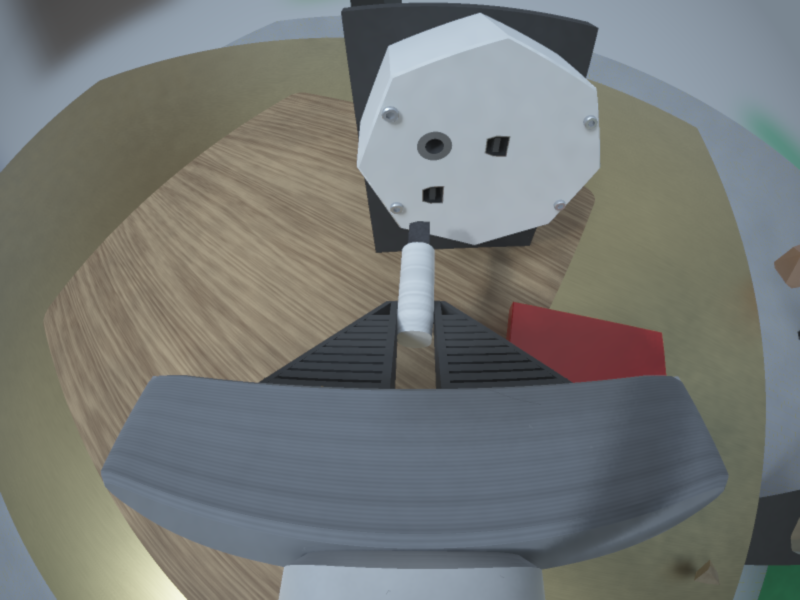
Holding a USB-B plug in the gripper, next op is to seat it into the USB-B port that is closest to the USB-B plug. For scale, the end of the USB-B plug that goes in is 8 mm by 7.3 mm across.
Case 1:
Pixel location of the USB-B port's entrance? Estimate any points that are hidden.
(432, 195)
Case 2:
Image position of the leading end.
(419, 228)
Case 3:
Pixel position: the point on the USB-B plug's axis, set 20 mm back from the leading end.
(417, 273)
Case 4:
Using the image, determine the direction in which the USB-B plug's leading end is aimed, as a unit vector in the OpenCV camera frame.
[0.07, -0.87, 0.49]
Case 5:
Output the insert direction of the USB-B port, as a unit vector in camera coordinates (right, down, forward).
[-0.04, -0.86, 0.51]
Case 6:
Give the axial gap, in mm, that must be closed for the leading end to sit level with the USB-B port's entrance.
18 mm
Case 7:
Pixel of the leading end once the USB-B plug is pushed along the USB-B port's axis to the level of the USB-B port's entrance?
(415, 195)
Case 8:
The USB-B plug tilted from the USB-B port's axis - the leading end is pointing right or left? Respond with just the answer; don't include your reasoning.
right
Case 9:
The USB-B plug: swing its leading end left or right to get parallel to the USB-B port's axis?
left
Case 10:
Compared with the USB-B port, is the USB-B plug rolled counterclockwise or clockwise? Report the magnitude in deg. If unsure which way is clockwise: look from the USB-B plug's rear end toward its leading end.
0°
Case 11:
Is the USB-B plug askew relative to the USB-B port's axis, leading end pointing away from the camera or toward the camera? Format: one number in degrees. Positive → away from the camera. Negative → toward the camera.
0
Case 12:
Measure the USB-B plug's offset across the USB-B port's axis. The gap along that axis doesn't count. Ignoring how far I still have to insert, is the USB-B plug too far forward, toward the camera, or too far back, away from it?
It's too far forward.
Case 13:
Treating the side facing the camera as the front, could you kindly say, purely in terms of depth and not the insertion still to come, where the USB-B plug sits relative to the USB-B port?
In front of it
